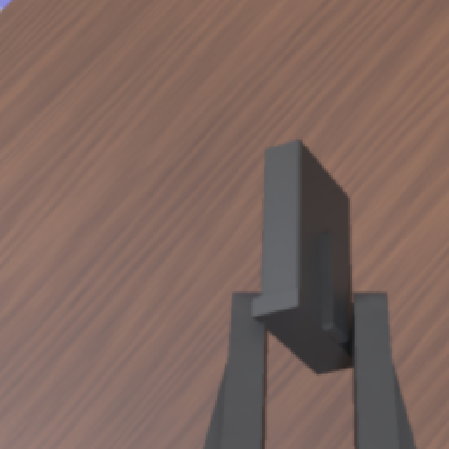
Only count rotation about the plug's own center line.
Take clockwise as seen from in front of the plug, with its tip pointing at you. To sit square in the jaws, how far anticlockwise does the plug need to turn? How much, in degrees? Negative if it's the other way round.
+26.2
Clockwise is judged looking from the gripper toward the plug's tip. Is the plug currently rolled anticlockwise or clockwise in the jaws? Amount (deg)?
26.2 degrees anticlockwise
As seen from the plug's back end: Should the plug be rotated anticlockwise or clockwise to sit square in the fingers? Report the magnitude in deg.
26.2 degrees clockwise
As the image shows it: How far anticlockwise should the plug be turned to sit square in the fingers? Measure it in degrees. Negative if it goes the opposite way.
-26.2
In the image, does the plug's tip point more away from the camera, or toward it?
Away
